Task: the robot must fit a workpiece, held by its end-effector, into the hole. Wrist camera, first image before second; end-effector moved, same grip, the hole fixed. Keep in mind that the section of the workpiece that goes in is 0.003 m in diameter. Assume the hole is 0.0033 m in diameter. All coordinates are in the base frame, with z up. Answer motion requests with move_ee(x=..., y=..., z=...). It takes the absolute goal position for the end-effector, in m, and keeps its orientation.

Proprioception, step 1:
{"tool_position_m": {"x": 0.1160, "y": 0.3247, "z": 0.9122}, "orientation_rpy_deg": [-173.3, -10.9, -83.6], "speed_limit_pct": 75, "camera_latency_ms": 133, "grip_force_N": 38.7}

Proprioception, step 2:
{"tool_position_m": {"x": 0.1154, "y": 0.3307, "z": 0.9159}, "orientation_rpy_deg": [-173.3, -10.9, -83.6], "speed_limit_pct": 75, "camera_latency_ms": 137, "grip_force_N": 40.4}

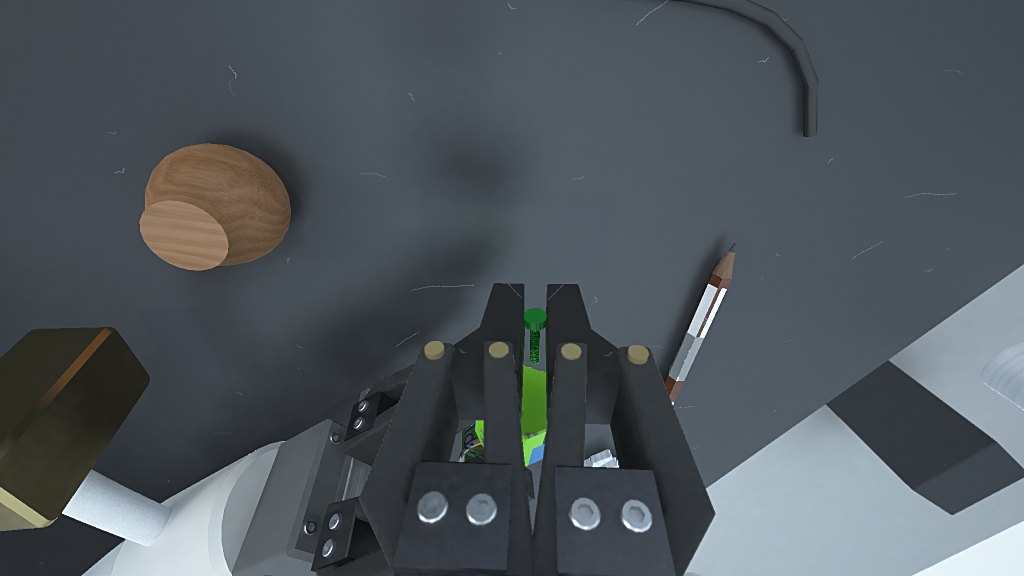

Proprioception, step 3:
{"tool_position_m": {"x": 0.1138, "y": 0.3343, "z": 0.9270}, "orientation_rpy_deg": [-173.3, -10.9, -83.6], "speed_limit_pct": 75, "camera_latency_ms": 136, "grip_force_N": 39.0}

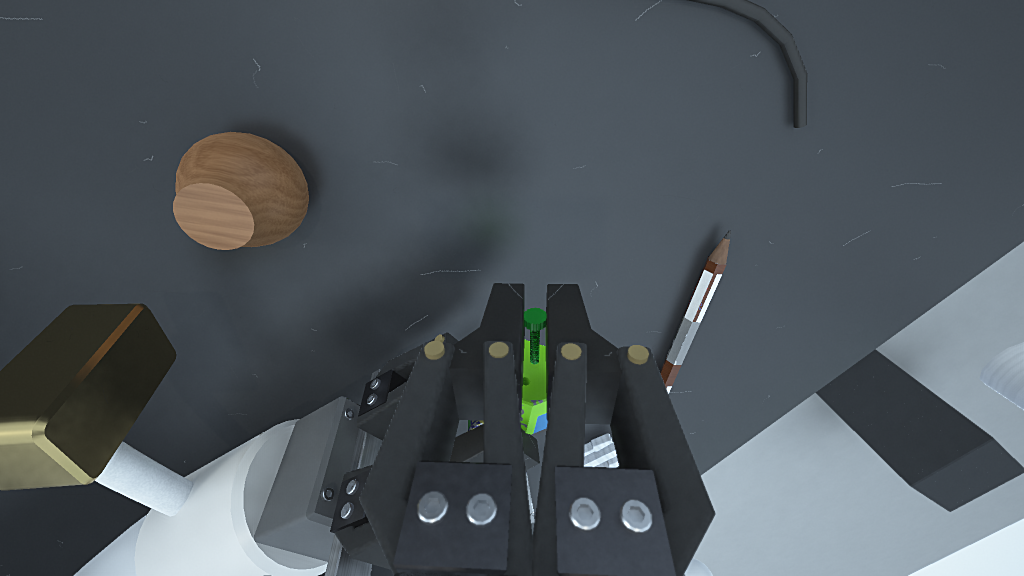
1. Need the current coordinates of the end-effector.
{"x": 0.1138, "y": 0.3343, "z": 0.9270}

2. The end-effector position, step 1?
{"x": 0.1160, "y": 0.3247, "z": 0.9122}

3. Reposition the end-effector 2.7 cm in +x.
move_ee(x=0.1408, y=0.3343, z=0.9270)
